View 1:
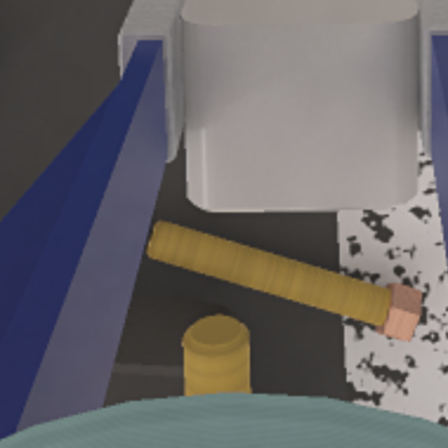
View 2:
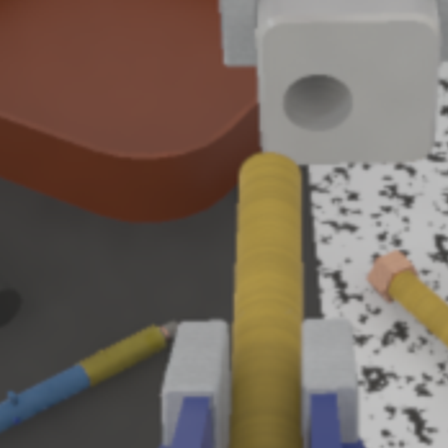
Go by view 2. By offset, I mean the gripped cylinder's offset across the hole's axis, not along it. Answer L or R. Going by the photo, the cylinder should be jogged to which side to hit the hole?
R
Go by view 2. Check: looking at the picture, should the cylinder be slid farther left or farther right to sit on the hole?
Farther right
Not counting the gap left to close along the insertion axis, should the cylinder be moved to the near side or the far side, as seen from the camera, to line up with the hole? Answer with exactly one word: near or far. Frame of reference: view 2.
far
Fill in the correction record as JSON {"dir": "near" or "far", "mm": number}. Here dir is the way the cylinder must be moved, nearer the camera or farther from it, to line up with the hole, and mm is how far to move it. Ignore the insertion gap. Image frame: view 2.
{"dir": "far", "mm": 5.1}
